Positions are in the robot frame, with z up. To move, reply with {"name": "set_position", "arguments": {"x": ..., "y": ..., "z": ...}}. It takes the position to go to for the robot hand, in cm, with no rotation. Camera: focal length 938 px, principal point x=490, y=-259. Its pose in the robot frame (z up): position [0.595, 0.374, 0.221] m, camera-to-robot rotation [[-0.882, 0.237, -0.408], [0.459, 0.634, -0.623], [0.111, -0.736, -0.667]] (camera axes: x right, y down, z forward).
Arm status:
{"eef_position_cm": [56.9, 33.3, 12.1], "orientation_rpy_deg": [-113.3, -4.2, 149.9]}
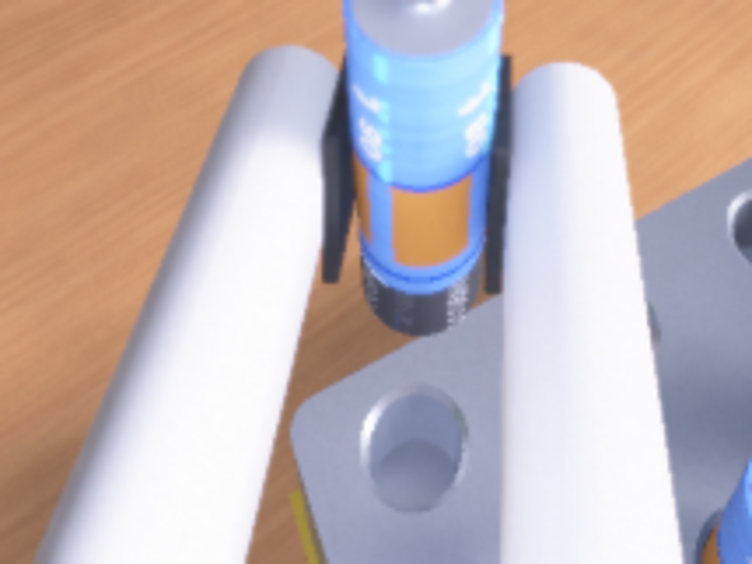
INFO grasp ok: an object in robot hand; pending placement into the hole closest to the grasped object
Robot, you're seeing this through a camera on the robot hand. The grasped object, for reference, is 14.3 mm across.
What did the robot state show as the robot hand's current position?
[56.9, 33.3, 12.1]
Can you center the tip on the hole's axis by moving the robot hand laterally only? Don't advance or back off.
{"name": "set_position", "arguments": {"x": 56.9, "y": 33.1, "z": 12.1}}
